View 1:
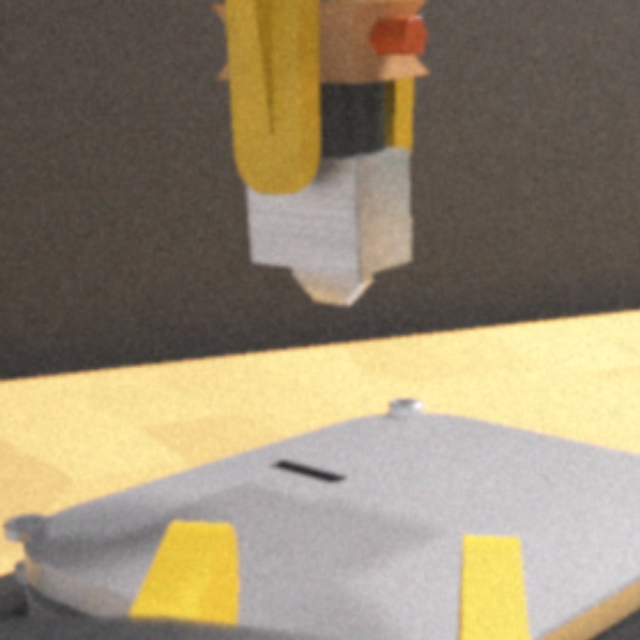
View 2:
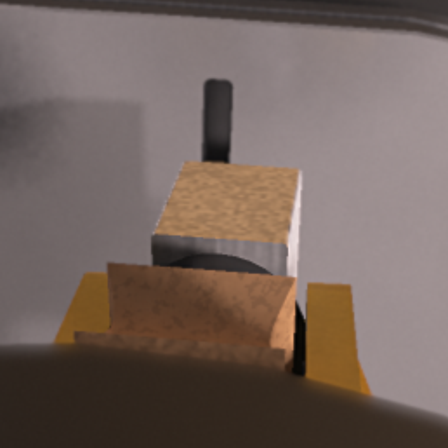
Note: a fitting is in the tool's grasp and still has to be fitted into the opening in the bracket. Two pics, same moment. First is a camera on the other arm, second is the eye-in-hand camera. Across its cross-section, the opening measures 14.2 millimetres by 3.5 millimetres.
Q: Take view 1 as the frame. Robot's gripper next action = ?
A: Swing the fitting's tail end 2° right and 2° farther from the camera, pivoting on its leading end. Shift the fitting 4 mm left and 4 mm closer to the camera. Then slide it straight in.
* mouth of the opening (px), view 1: (306, 471)
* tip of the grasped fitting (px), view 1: (333, 302)
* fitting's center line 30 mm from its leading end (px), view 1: (322, 98)
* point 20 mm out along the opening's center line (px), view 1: (304, 346)
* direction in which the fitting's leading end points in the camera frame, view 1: [0.03, 0.92, 0.38]
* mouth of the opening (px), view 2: (216, 130)
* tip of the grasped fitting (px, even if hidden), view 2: (247, 226)
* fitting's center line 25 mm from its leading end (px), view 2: (215, 350)
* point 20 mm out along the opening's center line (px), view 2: (202, 195)
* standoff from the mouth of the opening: 26 mm
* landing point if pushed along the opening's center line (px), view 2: (259, 137)
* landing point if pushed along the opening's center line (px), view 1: (334, 463)

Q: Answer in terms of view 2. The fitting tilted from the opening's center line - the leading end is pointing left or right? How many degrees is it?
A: right, 3°

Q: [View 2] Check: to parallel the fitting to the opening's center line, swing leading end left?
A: yes
